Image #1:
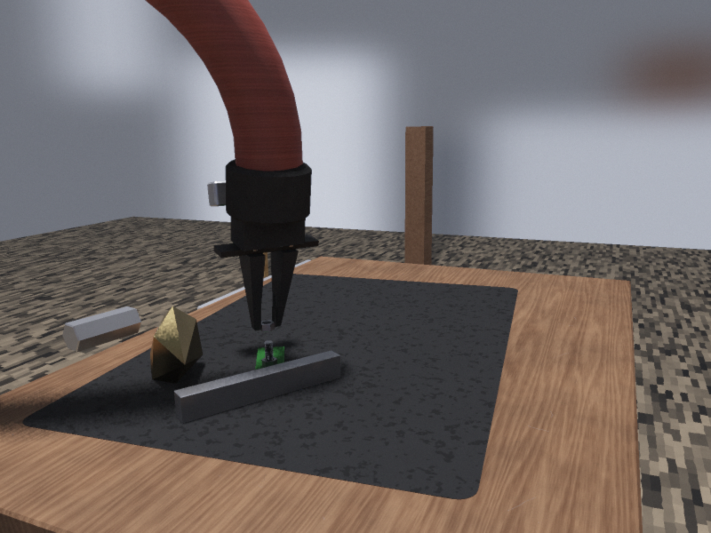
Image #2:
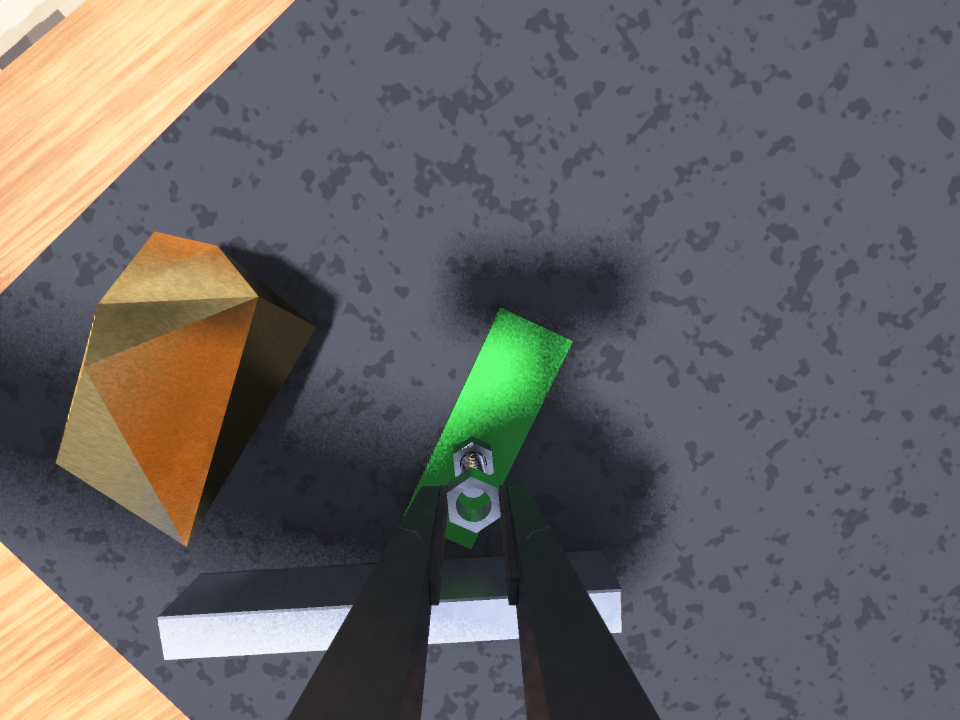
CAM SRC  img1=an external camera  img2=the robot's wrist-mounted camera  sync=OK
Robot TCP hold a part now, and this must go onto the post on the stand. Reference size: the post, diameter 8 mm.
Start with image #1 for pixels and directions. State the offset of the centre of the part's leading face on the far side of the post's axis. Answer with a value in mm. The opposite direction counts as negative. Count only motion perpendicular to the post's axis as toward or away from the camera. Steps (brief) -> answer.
Image #1: leading end at [266, 329], post at [268, 341]
Image #2: leading end at [473, 493], post at [473, 485]
Let g be the gap along the axis, d the offset away from image #1's camera, and s the offset to the right in image #1
s ≈ -1.0 mm
In image #1 it looks 11.6 mm out along the axis: 0.94 g + 0.34 d = 11.6
In image #2 it looks 1.8 mm out along the axis: 0.4 g - 0.85 d + 0.34 s = 1.8
Solving: g = 11.3 mm, d = 2.8 mm
Final answer: 2.8
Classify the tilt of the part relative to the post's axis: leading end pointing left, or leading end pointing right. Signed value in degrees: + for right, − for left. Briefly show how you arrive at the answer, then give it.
Leading end at [266, 329]
10 mm back along its center line: [266, 319]
If it were straight, that would be at [266, 319]
The difference has a component of 0.0 px right
At about 1.08 px/mm, that's 0.0 / 1.08 = 0.0 mm
Its tail end leans asin(0.0 / 10) = 0° that way
Final answer: 0
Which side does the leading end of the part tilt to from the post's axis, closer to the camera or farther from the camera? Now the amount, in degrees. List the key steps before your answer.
If it were straight, the part would be seen about 71° from end-on
It's seen about 71° from end-on
Its tail end leans 71 - 71 = 0°
Final answer: 0 degrees
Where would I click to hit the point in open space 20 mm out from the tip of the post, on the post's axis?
[267, 321]
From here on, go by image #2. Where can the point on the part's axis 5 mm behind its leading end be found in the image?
[473, 501]
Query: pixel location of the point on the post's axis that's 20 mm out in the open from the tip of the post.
[473, 520]
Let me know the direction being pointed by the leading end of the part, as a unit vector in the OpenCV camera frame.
[0.00, -0.12, 0.99]
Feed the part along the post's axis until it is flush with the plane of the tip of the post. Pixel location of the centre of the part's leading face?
[473, 476]
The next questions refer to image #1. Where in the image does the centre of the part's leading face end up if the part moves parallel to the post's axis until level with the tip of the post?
[267, 340]
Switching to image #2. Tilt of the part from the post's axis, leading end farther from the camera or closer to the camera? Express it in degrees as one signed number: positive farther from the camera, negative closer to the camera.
0
